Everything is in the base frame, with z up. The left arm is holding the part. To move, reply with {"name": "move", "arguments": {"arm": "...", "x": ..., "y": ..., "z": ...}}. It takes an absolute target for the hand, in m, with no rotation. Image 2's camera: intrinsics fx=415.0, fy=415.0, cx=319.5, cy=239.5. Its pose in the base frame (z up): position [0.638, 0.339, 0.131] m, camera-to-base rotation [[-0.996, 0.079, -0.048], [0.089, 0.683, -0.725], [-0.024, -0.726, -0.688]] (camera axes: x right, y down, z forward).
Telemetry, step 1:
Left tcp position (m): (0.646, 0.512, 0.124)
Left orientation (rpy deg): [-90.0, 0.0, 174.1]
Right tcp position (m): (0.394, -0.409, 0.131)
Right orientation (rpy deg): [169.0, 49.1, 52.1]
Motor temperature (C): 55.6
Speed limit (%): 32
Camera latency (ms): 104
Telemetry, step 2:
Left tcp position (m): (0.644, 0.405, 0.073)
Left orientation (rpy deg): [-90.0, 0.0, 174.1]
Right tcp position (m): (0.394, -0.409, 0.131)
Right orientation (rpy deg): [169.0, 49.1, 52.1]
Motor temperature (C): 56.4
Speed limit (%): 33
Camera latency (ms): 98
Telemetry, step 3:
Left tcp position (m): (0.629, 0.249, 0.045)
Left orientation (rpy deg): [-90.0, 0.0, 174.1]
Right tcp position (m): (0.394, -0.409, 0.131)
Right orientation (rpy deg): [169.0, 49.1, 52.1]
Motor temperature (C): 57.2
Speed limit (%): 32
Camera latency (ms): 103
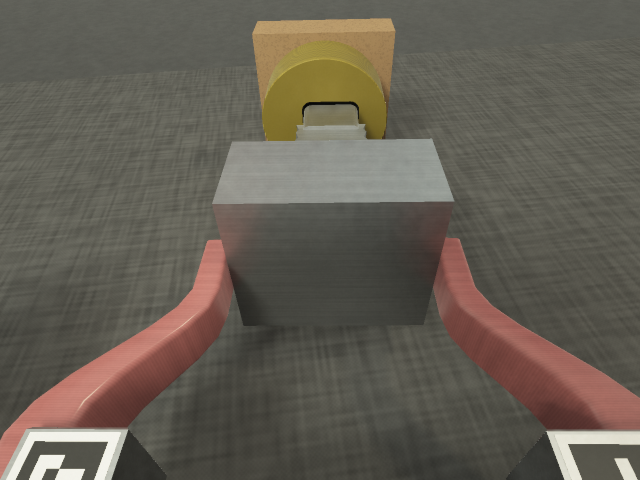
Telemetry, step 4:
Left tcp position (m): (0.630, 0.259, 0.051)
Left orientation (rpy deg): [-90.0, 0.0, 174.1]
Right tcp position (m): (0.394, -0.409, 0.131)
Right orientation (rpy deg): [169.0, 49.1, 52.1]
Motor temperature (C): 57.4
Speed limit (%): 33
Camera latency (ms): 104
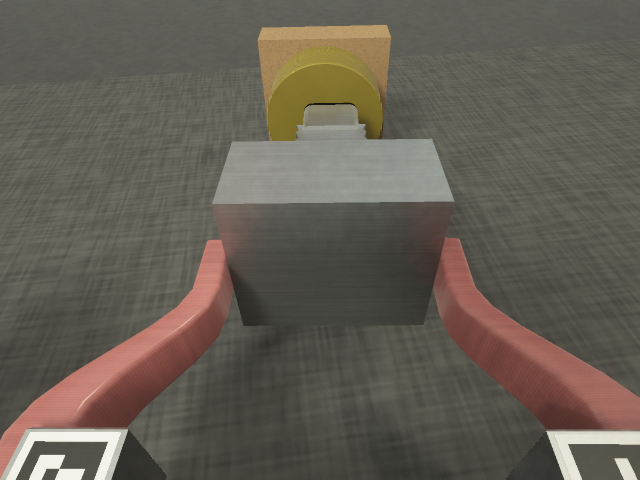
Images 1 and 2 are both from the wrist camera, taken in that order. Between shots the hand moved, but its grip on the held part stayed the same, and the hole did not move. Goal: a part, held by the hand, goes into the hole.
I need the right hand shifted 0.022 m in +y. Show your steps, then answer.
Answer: Now at (0.394, -0.409, 0.131)
Move by (0.000, 0.022, 0.000)
x: 0.394 + 0.000 = 0.394
y: -0.409 + 0.022 = -0.387
z: 0.131 + 0.000 = 0.131
=> {"name": "move", "arguments": {"arm": "right", "x": 0.394, "y": -0.387, "z": 0.131}}
